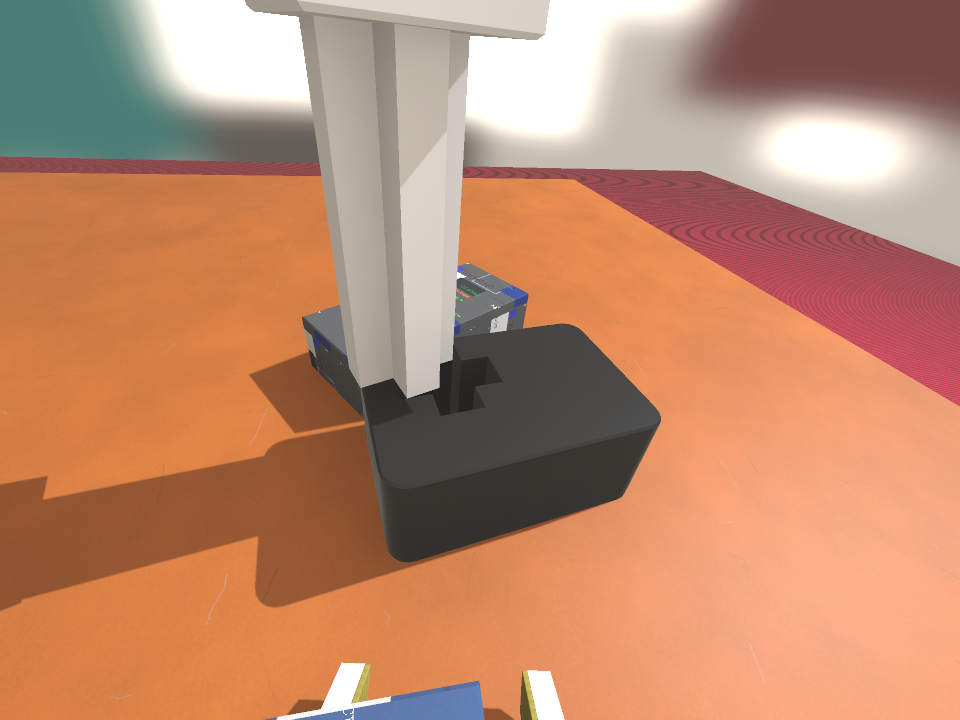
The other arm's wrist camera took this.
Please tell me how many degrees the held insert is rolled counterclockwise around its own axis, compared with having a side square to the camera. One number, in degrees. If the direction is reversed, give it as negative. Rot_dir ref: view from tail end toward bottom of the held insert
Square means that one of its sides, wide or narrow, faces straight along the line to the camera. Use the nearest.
22.1
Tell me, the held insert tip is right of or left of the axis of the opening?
Left
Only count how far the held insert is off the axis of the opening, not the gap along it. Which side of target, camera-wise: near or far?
Near.
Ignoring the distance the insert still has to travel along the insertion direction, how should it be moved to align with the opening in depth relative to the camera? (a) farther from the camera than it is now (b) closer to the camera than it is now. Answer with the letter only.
a
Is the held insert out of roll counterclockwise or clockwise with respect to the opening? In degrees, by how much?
12.3° counterclockwise
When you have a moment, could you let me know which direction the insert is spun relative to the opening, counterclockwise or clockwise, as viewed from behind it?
Counterclockwise
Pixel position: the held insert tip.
(402, 363)
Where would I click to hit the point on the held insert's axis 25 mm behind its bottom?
(399, 294)
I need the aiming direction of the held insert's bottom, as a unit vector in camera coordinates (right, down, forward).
[-0.08, 0.79, 0.61]
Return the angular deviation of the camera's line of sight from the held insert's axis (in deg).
51.7
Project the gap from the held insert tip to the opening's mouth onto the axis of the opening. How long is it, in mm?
8.1 mm
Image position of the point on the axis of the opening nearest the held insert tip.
(448, 357)
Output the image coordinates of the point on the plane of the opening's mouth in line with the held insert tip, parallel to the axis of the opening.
(403, 383)
